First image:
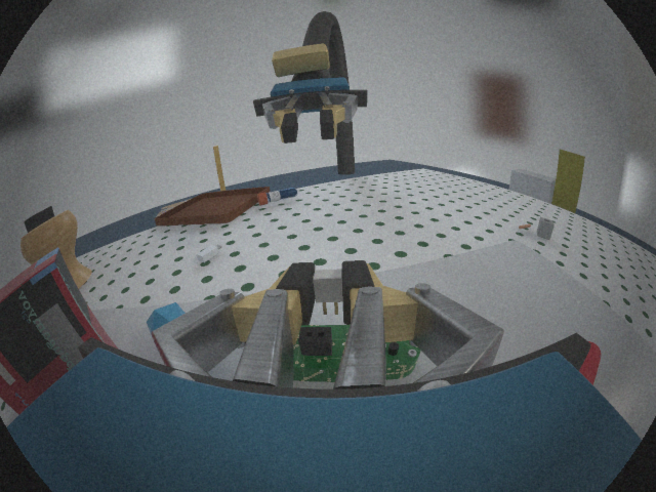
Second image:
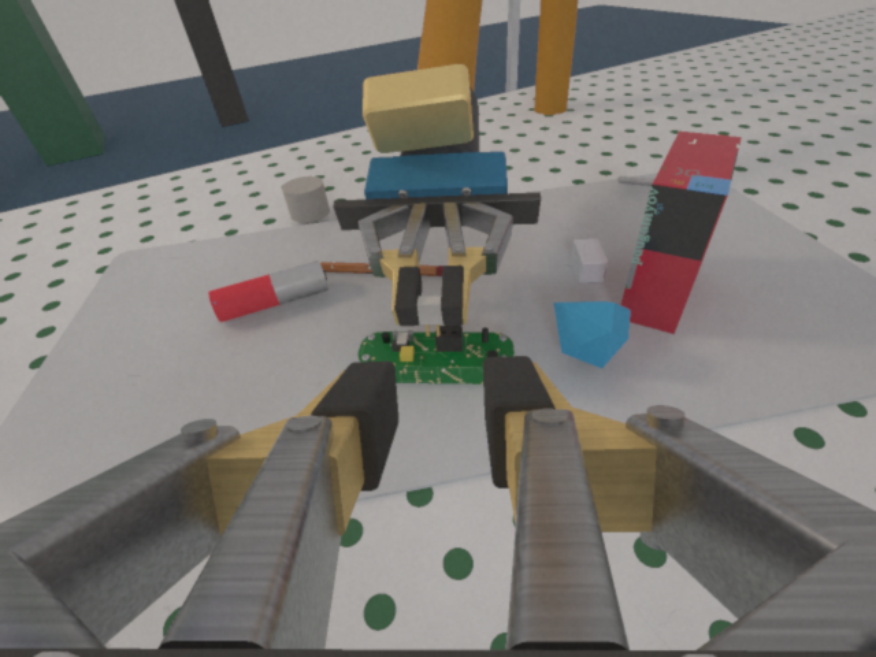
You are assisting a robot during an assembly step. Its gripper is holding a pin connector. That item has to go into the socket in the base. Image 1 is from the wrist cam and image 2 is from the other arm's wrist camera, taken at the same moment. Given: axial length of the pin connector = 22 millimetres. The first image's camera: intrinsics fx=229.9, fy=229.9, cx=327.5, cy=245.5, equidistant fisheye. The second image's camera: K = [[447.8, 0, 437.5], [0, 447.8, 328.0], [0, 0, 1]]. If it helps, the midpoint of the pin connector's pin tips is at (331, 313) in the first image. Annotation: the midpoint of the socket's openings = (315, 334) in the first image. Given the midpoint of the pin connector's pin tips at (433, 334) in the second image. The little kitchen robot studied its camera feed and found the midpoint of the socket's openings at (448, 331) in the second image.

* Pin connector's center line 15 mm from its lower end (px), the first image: (328, 287)
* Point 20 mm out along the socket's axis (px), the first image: (309, 300)
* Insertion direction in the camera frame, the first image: [0.07, 0.88, 0.46]
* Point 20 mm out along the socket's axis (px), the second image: (446, 301)
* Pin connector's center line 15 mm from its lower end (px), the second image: (430, 311)
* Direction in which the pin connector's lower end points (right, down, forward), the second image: [0.07, 0.75, 0.66]
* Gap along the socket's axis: 5.2 mm
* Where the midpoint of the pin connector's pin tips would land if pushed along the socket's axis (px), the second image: (434, 342)
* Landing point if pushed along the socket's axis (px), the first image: (331, 321)

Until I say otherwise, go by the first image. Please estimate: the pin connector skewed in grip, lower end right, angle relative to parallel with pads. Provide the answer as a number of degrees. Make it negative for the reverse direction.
0

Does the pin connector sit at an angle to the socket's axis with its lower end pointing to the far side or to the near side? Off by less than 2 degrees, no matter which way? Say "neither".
neither

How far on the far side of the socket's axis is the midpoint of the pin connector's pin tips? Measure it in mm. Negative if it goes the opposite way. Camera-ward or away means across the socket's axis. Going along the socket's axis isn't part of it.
6.7

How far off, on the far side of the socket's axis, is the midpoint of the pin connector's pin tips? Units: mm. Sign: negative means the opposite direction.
6.7
